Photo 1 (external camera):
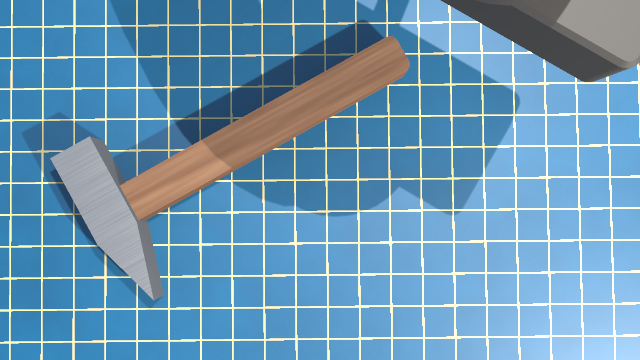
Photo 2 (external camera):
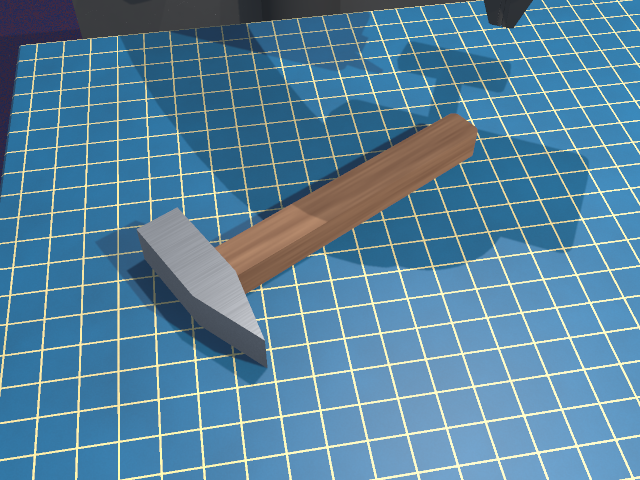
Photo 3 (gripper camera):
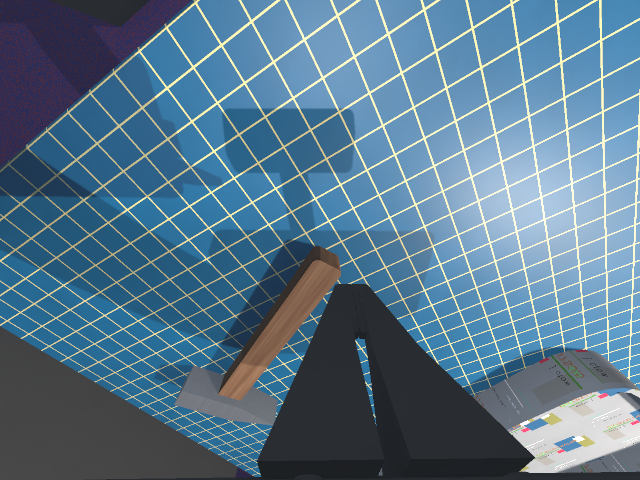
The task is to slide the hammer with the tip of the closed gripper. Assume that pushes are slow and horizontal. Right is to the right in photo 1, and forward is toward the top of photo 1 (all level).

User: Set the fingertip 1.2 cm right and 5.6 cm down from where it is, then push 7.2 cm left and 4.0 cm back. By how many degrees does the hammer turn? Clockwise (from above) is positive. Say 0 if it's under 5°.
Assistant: 0
